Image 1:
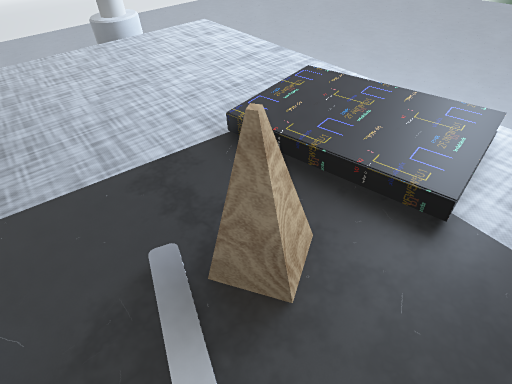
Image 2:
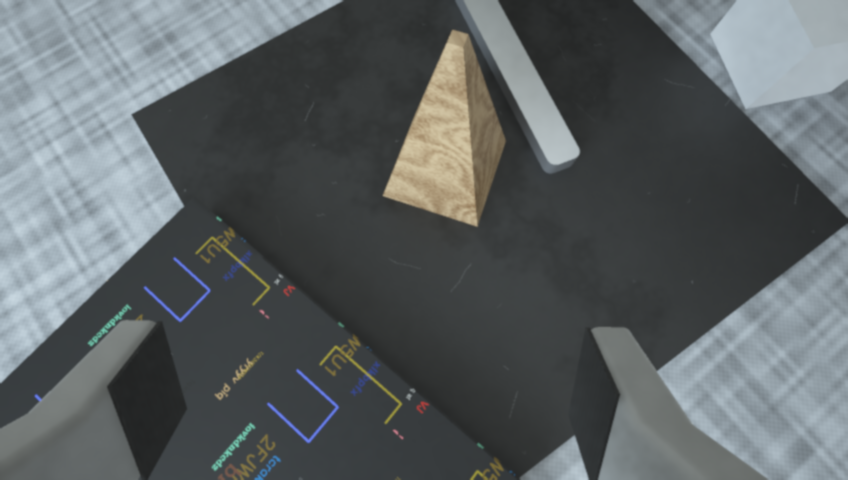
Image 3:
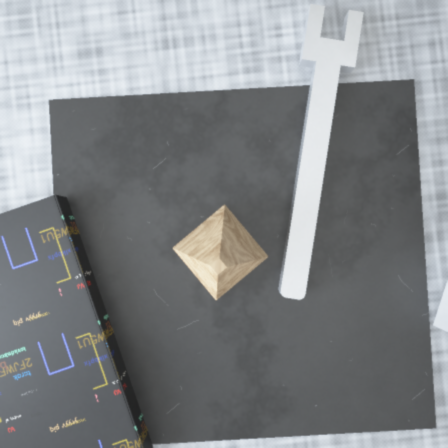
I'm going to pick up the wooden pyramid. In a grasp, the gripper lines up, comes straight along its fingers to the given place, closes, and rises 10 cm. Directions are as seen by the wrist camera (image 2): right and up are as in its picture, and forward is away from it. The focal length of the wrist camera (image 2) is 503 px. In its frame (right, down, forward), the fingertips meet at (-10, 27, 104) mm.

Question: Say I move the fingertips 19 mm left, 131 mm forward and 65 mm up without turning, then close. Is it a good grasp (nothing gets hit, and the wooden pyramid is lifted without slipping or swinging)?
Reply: No.

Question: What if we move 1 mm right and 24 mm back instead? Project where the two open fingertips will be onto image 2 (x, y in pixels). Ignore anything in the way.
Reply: (108, 403) and (625, 411)

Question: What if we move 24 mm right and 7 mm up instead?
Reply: (292, 332) and (692, 338)

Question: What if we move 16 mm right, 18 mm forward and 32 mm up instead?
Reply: (278, 218) and (619, 222)

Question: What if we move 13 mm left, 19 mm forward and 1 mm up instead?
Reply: (162, 343) and (501, 348)

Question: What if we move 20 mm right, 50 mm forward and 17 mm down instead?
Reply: (320, 380) and (590, 384)
